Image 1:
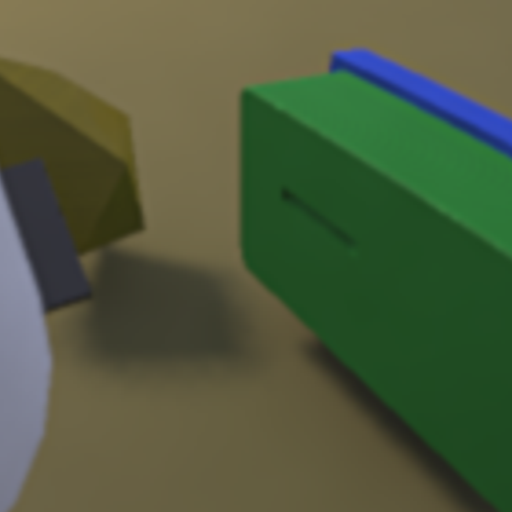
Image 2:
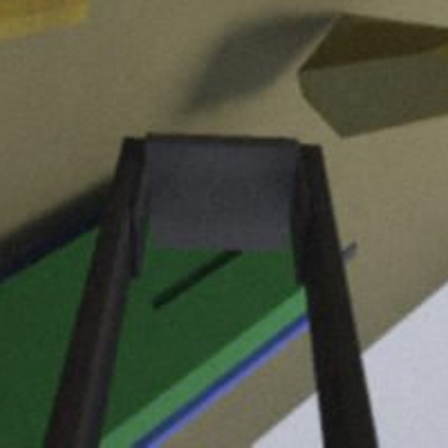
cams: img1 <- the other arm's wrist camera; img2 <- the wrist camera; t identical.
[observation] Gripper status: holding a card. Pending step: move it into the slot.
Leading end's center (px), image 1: (65, 225)
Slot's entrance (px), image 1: (316, 219)
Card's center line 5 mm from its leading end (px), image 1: (33, 236)
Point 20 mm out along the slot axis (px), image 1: (210, 246)
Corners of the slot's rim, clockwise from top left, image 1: (281, 185), (357, 242), (356, 258), (280, 199)
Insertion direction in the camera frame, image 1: [0.85, -0.30, 0.43]
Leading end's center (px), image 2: (219, 244)
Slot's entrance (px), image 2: (197, 275)
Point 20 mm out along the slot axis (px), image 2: (196, 242)
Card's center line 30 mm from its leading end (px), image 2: (221, 147)
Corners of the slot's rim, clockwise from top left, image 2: (149, 299), (236, 241), (242, 251), (155, 311)
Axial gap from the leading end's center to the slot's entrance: 43.6 mm
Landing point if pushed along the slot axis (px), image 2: (217, 319)
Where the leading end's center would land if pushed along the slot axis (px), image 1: (320, 164)
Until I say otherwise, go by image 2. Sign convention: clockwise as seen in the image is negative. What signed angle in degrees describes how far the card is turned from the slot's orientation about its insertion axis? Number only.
-34
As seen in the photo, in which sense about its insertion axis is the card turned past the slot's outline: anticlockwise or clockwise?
clockwise
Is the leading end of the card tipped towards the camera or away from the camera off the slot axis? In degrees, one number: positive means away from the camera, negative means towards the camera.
-6
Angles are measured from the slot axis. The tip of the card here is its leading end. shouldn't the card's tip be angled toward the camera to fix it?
no
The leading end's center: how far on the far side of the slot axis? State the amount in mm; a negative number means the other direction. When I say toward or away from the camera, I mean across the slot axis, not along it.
-9.4
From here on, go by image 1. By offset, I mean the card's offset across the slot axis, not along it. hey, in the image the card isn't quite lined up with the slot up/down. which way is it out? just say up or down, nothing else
up
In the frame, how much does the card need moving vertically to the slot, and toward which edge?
8.9 mm, toward the bottom edge
